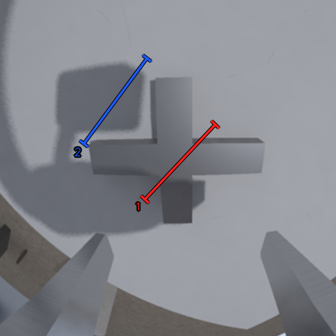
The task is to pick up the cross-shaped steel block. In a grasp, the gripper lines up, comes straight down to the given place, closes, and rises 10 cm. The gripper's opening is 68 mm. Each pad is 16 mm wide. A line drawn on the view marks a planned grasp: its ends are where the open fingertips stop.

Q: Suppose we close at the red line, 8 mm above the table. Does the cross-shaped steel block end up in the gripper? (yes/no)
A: yes
